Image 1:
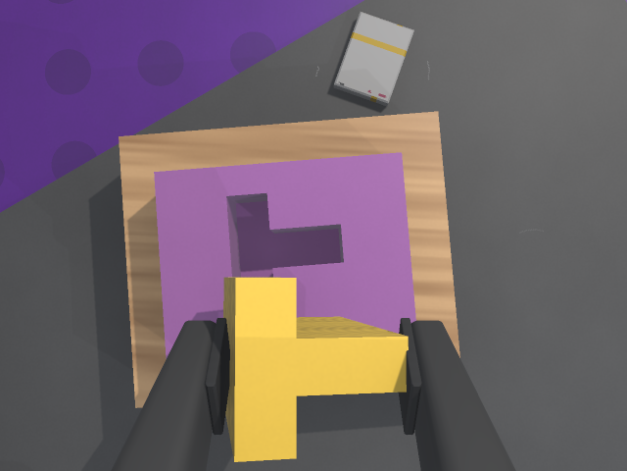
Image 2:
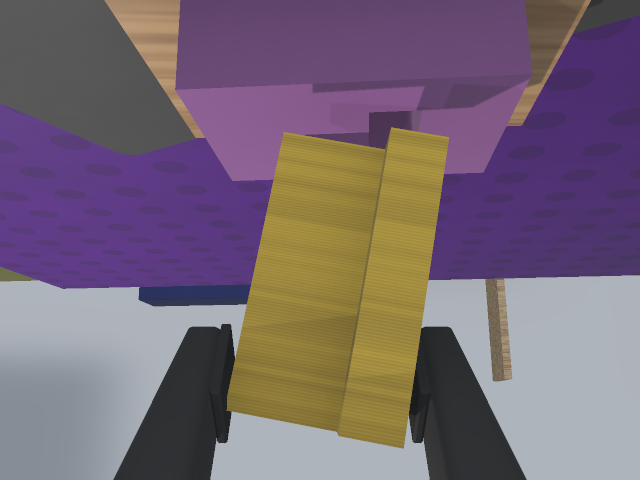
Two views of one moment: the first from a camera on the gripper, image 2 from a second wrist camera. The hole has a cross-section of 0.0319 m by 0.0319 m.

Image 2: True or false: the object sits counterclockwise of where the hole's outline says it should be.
False.
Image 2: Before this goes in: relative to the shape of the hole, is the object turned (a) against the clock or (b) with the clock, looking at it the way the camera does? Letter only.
b
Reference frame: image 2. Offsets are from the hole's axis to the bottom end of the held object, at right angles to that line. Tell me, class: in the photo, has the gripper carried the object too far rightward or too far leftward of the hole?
It has carried it too far rightward.
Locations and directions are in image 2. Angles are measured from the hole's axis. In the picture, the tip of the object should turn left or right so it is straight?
left
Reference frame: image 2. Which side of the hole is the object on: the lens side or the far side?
the lens side
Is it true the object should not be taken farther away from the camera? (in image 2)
No
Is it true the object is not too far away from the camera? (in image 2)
Yes
